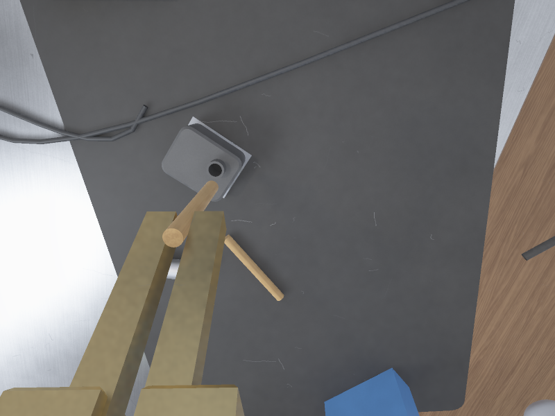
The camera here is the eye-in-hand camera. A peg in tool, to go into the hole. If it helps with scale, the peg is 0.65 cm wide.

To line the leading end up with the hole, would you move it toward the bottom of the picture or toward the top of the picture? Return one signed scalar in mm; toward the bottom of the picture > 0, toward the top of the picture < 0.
-3
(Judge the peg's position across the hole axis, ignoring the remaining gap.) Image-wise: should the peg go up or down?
Up
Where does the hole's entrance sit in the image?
[215, 170]
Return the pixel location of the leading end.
[211, 187]
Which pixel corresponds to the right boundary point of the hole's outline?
[221, 170]
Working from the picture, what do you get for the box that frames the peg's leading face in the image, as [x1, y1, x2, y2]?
[205, 180, 218, 193]
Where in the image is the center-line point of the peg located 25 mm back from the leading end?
[200, 201]
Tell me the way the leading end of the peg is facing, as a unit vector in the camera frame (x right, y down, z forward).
[-0.01, -0.31, 0.95]
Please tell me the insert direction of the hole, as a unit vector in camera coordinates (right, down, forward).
[-0.01, -0.31, 0.95]
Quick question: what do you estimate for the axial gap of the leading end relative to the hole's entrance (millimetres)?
25 mm
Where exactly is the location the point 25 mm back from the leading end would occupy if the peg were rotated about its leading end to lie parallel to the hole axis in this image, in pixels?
[200, 201]
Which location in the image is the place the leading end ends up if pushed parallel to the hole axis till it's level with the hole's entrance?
[220, 175]
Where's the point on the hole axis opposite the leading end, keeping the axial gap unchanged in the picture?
[205, 180]
